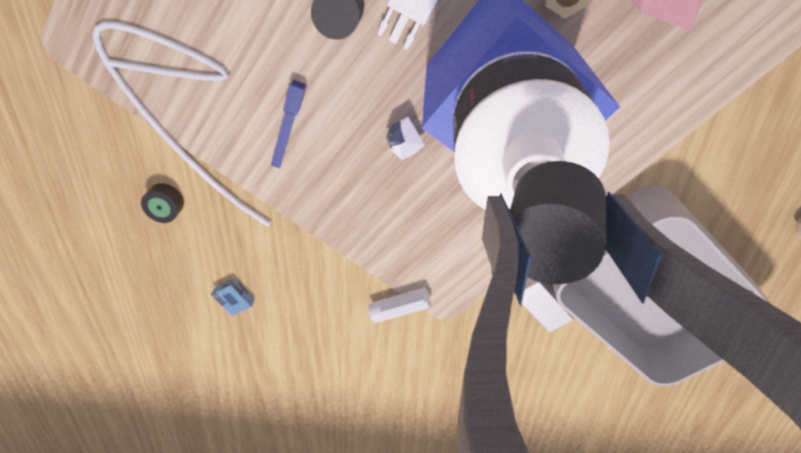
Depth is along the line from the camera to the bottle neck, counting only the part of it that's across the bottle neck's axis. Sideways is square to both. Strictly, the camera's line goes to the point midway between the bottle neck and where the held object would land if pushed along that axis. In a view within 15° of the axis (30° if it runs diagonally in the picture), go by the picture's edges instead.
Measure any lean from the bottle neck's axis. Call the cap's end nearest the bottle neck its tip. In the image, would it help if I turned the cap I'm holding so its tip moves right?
No

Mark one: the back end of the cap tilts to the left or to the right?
left

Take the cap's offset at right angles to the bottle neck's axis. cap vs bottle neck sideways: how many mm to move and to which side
4.9 mm, left

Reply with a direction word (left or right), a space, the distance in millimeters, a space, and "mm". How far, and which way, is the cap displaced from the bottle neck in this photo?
right 4.9 mm

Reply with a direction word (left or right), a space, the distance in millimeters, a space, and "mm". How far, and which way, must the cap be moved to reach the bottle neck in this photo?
left 4.9 mm

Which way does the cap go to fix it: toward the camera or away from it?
Away from the camera, 8.2 mm.
